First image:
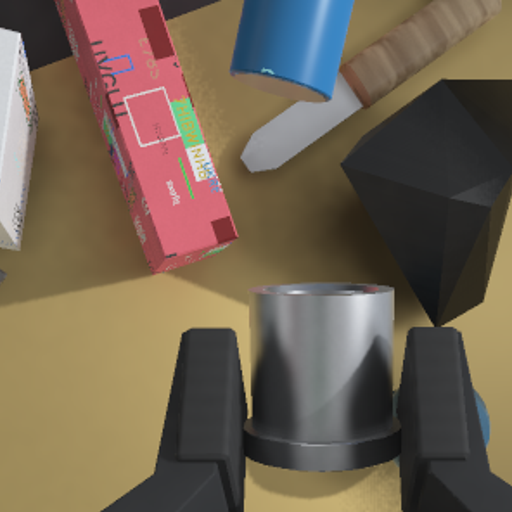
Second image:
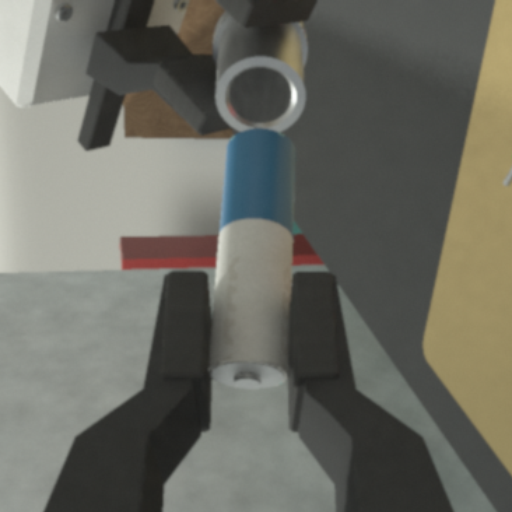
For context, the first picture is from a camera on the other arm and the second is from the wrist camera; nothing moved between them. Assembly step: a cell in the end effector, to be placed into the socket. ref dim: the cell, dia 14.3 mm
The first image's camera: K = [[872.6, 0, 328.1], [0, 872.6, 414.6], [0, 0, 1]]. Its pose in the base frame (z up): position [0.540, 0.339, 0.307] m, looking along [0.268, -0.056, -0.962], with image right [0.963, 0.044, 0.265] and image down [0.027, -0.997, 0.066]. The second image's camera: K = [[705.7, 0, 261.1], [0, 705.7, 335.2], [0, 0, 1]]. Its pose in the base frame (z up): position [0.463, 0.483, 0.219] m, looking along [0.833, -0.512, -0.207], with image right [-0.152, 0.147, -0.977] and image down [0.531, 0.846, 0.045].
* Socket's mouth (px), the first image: (321, 288)
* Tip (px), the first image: (280, 88)
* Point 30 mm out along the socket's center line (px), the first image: (320, 70)
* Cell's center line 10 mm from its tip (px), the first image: (296, 12)
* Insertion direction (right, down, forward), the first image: [0.00, 0.97, 0.23]
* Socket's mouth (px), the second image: (260, 98)
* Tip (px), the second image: (261, 150)
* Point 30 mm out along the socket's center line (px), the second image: (261, 181)
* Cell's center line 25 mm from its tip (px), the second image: (255, 254)
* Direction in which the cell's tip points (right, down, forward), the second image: [0.05, -0.91, 0.41]
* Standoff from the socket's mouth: 2.74 cm
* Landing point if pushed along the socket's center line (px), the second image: (260, 75)
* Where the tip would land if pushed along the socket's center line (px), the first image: (283, 290)

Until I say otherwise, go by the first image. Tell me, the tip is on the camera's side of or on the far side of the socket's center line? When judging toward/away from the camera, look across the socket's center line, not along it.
Camera's side

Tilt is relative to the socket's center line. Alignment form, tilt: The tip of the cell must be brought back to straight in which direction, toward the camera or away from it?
The tip must be brought back 2° away from the camera.

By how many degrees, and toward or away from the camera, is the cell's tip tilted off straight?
2 degrees, toward the camera.

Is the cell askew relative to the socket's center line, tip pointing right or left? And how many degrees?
14° left

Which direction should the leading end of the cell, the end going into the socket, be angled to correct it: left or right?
right

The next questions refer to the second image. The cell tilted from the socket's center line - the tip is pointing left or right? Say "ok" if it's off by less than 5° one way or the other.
ok

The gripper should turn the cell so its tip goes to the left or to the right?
So the tip goes to the left.
